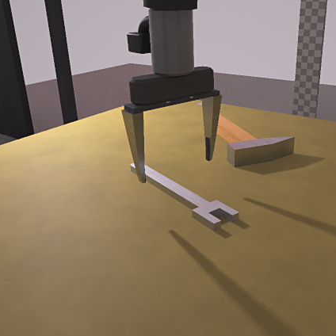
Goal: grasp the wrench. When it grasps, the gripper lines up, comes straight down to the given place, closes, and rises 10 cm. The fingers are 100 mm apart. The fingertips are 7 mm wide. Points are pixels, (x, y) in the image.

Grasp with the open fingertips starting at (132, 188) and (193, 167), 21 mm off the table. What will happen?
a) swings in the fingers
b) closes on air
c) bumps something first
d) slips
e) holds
b
